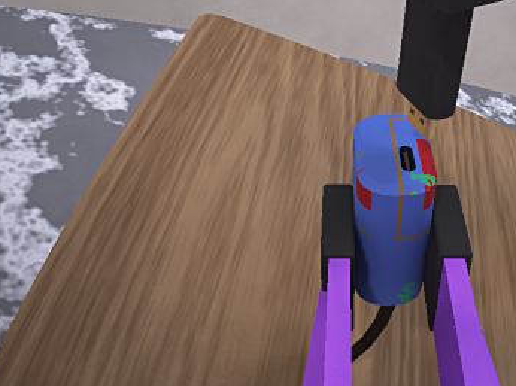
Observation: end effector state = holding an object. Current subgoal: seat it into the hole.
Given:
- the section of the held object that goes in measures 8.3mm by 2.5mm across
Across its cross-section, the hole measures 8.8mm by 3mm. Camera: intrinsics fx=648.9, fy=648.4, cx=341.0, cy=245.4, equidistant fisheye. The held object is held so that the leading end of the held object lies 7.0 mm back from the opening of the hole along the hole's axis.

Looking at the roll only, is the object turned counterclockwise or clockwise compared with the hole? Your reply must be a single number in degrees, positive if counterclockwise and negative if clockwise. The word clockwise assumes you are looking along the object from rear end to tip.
24
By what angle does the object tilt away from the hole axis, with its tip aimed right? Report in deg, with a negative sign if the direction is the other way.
-3
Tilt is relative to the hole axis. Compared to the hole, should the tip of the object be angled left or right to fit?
Right.
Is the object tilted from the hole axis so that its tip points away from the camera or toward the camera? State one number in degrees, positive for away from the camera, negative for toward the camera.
-1
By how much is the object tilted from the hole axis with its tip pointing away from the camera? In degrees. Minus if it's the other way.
-1
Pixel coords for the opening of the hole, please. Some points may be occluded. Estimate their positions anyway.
[407, 158]
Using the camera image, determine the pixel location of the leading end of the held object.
[420, 128]
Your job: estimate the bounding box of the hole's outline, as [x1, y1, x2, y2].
[398, 145, 415, 171]
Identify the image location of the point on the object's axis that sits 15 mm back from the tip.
[429, 65]
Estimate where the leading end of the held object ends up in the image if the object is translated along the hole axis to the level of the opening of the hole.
[417, 155]
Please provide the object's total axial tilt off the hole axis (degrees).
3
